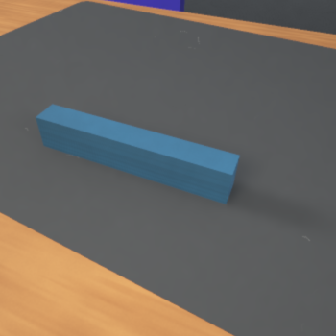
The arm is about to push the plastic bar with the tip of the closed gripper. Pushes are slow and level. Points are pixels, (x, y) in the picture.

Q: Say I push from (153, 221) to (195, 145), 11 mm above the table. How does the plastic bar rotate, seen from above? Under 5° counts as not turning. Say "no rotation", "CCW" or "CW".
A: CCW
